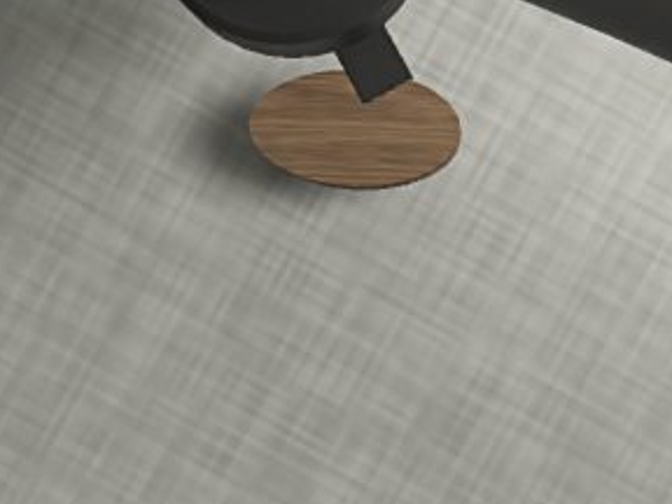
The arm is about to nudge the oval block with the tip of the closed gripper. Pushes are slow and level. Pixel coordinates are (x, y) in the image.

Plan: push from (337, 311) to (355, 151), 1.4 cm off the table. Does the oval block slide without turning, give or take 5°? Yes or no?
Yes
